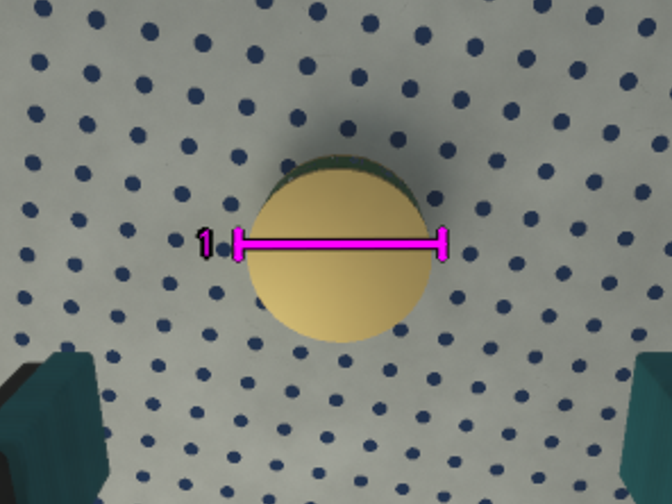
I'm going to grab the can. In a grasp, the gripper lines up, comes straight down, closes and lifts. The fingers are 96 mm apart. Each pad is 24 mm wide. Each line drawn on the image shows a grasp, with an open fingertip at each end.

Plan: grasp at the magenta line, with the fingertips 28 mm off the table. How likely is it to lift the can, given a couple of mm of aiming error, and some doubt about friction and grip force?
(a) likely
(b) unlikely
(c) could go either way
a
